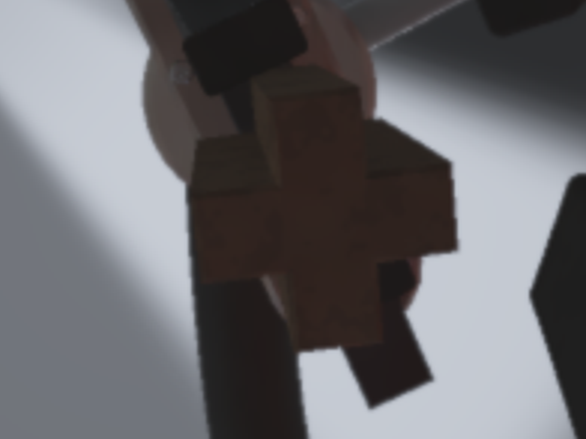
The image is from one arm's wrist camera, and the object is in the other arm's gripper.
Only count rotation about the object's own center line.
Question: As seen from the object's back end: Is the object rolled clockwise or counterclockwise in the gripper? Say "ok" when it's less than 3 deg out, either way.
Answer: counterclockwise
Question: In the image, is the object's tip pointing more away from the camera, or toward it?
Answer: toward
